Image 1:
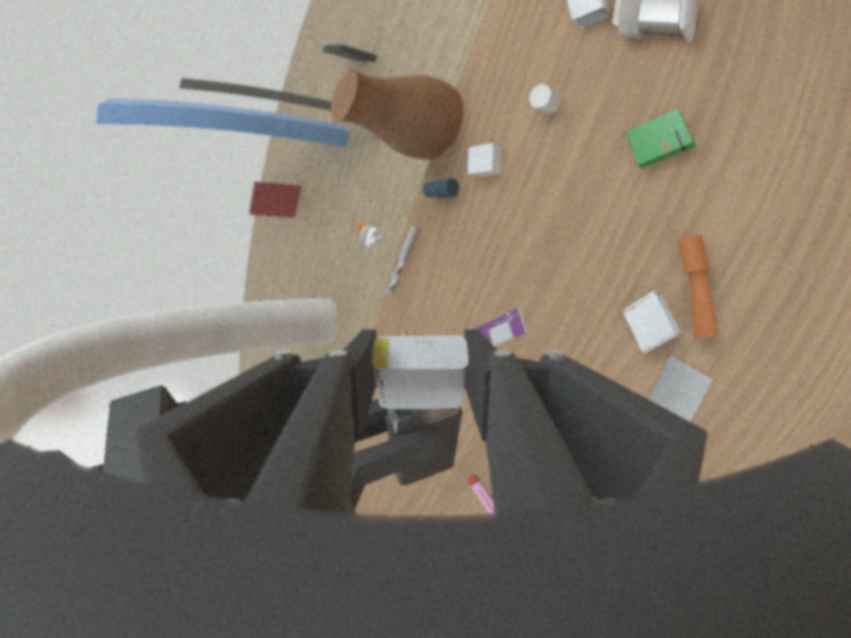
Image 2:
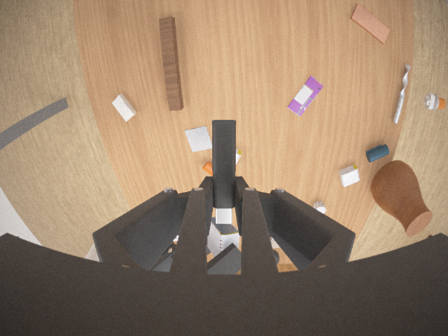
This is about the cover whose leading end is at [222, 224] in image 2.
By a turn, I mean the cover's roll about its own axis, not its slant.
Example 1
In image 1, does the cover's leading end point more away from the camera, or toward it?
away
